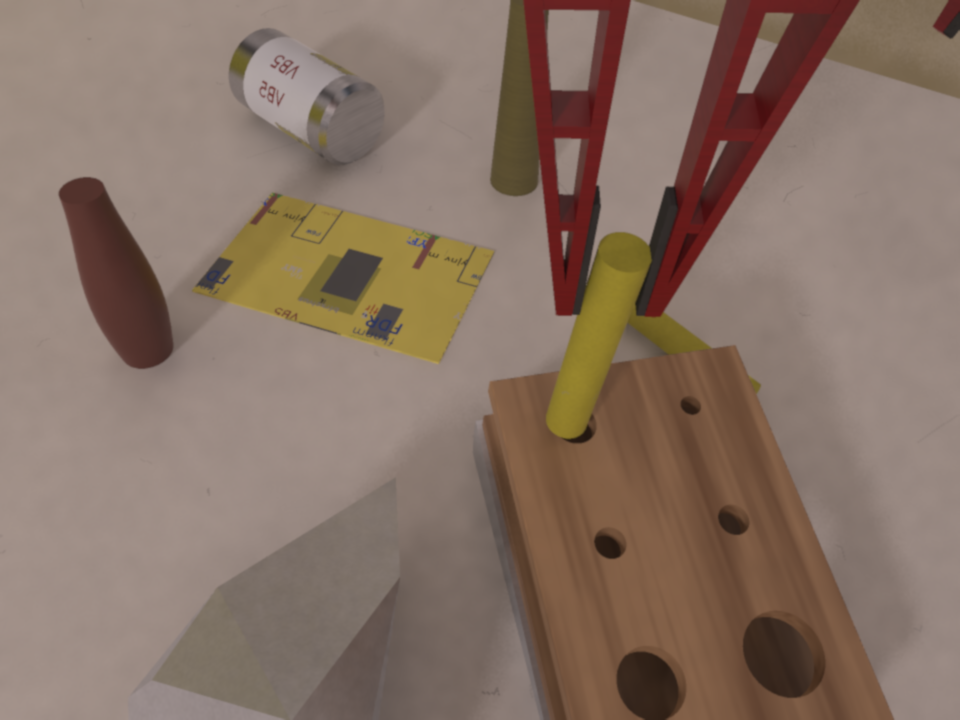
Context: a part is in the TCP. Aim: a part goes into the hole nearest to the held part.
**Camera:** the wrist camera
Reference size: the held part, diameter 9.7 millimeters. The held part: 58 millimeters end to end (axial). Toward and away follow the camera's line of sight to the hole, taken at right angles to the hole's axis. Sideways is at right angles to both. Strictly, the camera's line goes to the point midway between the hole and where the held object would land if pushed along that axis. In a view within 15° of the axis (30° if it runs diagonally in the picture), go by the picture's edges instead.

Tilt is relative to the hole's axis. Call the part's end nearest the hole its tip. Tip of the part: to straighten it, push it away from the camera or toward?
Away
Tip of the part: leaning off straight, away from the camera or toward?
Toward
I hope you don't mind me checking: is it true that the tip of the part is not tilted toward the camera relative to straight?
No
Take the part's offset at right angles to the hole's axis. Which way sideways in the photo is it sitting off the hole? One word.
left
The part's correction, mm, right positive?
2.3 mm
